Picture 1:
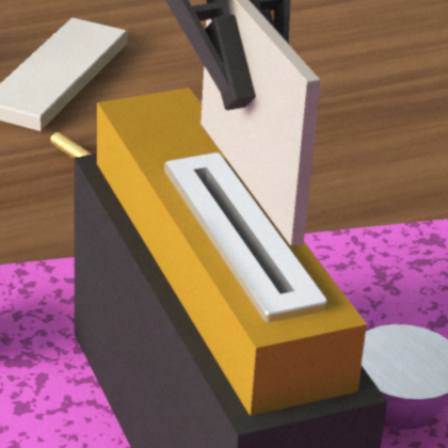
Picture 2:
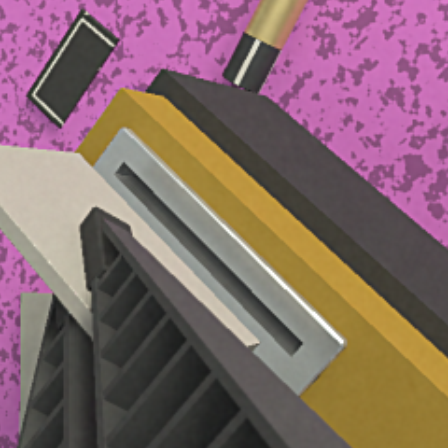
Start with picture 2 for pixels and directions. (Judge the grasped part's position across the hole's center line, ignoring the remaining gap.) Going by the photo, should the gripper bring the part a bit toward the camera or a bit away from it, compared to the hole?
A bit toward the camera, 2.0 mm.

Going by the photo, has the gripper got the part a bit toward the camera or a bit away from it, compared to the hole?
A bit away from the camera, 2.0 mm.

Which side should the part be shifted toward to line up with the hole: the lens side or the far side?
the lens side

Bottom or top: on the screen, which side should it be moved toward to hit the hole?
bottom

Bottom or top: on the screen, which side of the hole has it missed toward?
top

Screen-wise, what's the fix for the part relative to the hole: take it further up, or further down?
Take it further down on the screen.
